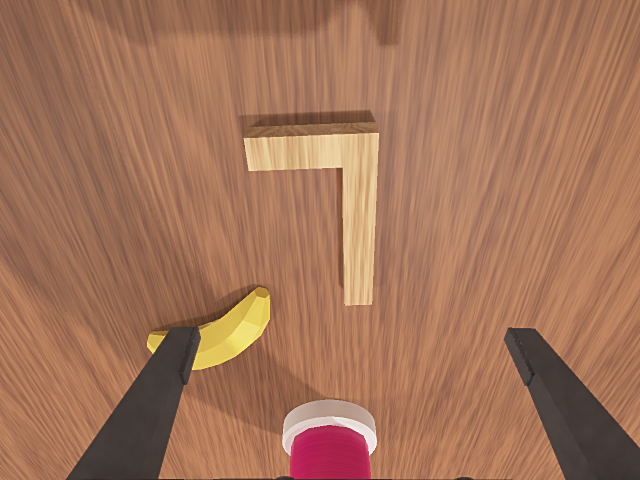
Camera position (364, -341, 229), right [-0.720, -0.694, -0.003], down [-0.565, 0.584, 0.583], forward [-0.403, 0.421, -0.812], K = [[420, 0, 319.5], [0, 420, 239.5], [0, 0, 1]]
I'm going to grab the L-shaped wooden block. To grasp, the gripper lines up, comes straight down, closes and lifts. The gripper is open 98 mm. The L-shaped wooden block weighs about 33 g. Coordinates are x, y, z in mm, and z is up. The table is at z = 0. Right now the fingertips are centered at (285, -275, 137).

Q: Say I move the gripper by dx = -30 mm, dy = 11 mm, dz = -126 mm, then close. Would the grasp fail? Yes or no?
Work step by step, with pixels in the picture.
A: Open fingertips: (279, 206) and (442, 207)
Their height above the table: 11 mm
Way in: clear.
The fingers overlap it by 5 mm from their tips.
Width at the pads: 18 mm
Once gripped, the pads press on it head-on.
Weight: about 33 g
Center of mass: (341, 203), 12 mm horizontally from the middle of where it's gripped
The pads can hold that.
Answer: No

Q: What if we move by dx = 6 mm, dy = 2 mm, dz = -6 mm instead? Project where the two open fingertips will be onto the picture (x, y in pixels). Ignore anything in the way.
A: (186, 311) and (483, 312)

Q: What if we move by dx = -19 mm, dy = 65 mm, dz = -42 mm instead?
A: (176, 350) and (378, 350)

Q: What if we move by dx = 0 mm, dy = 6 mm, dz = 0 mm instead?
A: (189, 340) and (489, 341)

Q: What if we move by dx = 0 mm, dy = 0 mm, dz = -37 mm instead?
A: (222, 259) and (471, 260)

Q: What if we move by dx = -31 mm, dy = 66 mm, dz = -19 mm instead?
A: (184, 402) and (400, 403)

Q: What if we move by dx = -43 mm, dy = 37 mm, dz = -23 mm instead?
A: (245, 379) and (465, 380)
